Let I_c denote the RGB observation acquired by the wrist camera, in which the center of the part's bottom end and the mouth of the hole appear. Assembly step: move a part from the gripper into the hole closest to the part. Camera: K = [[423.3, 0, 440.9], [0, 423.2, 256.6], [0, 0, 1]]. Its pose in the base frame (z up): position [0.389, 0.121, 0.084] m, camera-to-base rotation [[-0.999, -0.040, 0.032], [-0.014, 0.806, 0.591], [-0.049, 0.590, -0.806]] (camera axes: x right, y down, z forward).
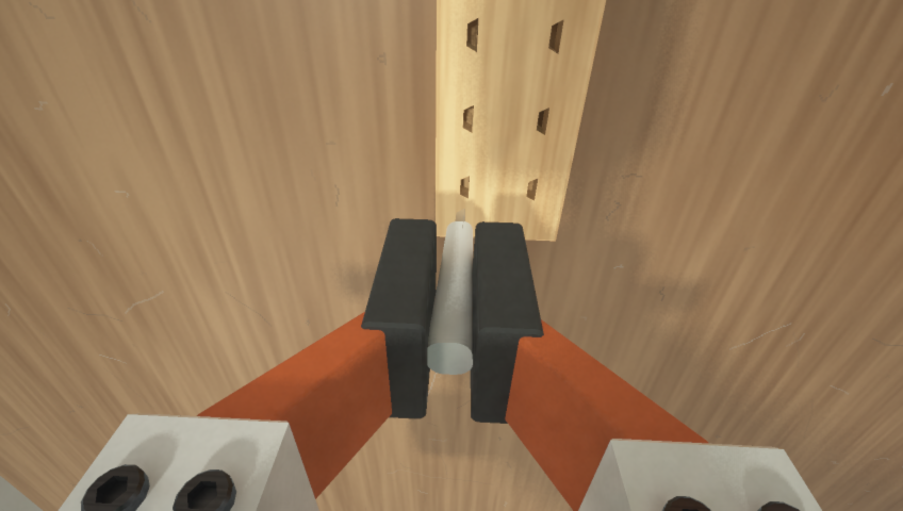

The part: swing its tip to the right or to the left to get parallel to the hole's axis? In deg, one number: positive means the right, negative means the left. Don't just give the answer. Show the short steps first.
Tip at (461, 219)
30 mm back along its center line: (453, 306)
If it were straight, that would be at (459, 304)
The difference has a component of 5.5 px to the left
At about 5.49 px/mm, that's 5.5 / 5.49 = 1.0 mm
Its rear end leans asin(1.0 / 30) = 2° that way, so its tip points to the right
Final answer: -2

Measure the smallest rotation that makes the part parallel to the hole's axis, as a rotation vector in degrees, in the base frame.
[1, -2, 0]

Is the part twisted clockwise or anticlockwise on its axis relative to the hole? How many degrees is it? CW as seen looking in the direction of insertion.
Anticlockwise, 6°

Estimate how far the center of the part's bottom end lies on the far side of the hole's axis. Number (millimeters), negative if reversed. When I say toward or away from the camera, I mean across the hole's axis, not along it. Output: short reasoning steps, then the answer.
Tip at (461, 219), hole at (464, 187)
Gap along the axis ≈ 12.1 mm
Pushed straight in, it lands at (461, 195)
Its miss has a component of 8.2 px further from the camera
Scale that way ≈ 3.45 px/mm
Offset = 8.2 / 3.45 = 2.4 mm
Final answer: 2.4

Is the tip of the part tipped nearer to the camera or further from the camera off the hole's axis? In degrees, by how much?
Nearer, 1°

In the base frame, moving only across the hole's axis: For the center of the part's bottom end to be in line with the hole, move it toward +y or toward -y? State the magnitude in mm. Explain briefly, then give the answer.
Move to the right ≈ 0.8 mm, along [-1.00, -0.03, 0.00]
Move further from the camera ≈ -2.4 mm, along [-0.03, 1.00, 0.00]
y: 0.8 × -0.03 + -2.4 × 1.0 = -2.4 mm
Final answer: -y, 2.4 mm
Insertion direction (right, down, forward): [0.05, -0.59, 0.81]
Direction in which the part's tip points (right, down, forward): [0.08, -0.60, 0.80]
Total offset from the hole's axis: 2.5 mm
